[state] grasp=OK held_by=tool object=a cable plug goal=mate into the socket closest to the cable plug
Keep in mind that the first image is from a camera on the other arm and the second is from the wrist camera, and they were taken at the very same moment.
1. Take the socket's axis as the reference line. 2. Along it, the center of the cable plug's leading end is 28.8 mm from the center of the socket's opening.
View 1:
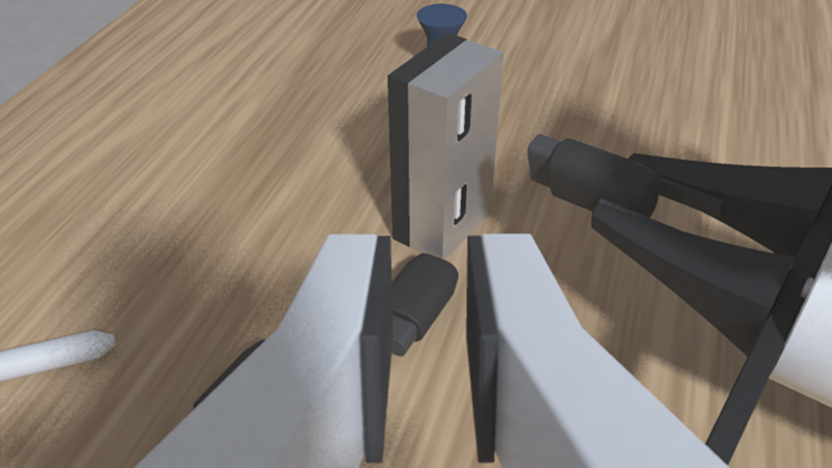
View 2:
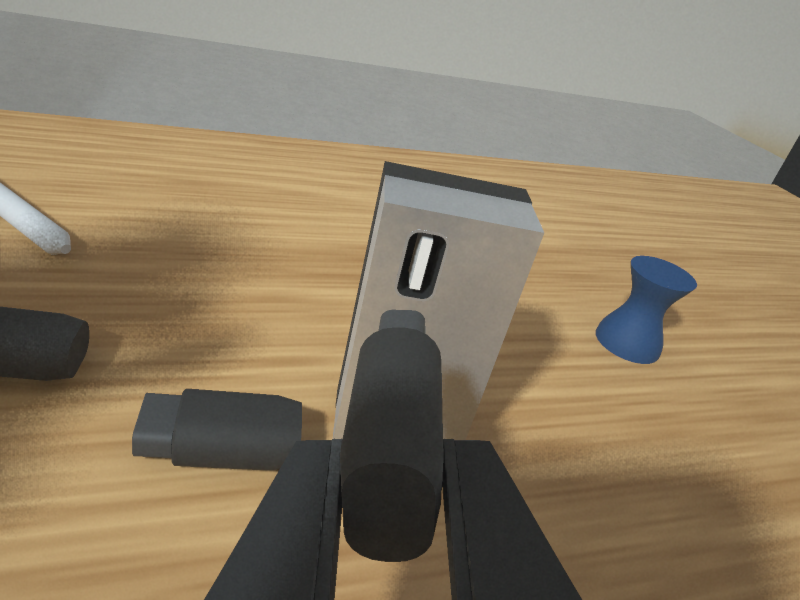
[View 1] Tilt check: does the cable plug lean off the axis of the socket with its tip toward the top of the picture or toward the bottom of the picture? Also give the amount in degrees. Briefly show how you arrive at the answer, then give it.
Tip at (535, 157)
30 mm back along its center line: (623, 191)
If it were straight, that would be at (626, 193)
The difference has a component of 1.2 px toward the top of the picture
At about 3.49 px/mm, that's 1.2 / 3.49 = 0.3 mm
Its tail end leans asin(0.3 / 30) = 1° that way, so its tip points toward the bottom of the picture
=> Down, 1 degree

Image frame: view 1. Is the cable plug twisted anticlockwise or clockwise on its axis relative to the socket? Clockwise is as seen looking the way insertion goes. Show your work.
Across its tip, its midline runs from (528, 165) to (542, 149)
Matched to the socket, that would run from (528, 163) to (542, 151)
So it's rolled about 12° anticlockwise
=> Anticlockwise

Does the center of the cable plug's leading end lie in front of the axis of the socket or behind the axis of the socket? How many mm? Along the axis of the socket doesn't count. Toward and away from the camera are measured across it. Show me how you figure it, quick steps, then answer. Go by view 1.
View 1: tip at (535, 157), socket at (464, 117)
View 2: tip at (402, 348), socket at (421, 266)
Let g be the gap along the axis, d the offset away from view 1's camera, and s the offset downward in view 1
s ≈ 3.5 mm
In view 1 it looks 24.8 mm out along the axis: 0.9 g + 0.43 d = 24.8
In view 2 it looks -4.4 mm across the axis (right is positive): 0.56 d - 0.83 s = -4.4
Solving: g = 28.8 mm, d = -2.7 mm
=> In front, 2.7 mm

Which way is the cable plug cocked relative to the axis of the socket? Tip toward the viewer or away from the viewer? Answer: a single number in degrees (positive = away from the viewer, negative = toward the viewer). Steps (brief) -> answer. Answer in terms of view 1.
Tip at (535, 157)
30 mm back along its center line: (623, 191)
If it were straight, that would be at (626, 193)
The difference has a component of 2.5 px toward the viewer
At about 0.78 px/mm, that's 2.5 / 0.78 = 3.2 mm
Its tail end leans asin(3.2 / 30) = 6° that way, so its tip points away from the viewer
=> 6

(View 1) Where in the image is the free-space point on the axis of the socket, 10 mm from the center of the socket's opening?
(490, 127)

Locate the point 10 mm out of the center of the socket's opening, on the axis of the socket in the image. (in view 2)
(423, 291)

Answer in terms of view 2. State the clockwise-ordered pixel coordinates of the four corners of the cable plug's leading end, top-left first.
(380, 308), (425, 309), (423, 385), (380, 384)

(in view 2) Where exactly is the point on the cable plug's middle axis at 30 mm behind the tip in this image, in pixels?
(392, 468)

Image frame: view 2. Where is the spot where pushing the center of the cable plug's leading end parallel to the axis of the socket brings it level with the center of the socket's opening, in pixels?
(400, 267)

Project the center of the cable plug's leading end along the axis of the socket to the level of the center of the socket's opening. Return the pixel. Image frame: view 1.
(457, 126)

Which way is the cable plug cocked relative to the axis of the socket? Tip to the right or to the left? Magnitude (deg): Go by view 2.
Right, 3 degrees
